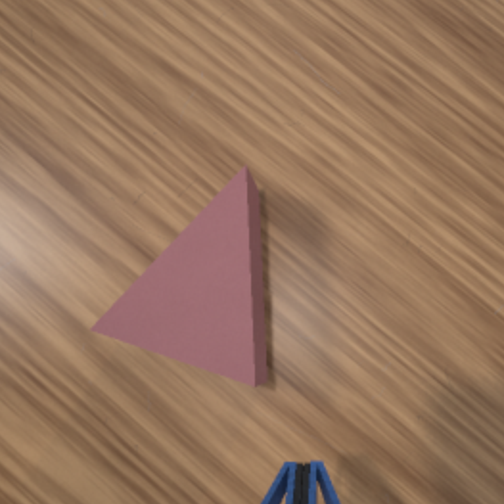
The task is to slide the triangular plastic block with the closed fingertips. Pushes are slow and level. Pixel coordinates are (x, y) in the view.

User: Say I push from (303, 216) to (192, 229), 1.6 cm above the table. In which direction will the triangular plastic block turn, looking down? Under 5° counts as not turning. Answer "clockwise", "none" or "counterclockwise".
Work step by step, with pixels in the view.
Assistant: In the view, it goes mostly left.
The center of mass is at (208, 295).
The push's line passes above the center of mass.
Pushing left, above the center of mass, turns it counterclockwise.
Answer: counterclockwise
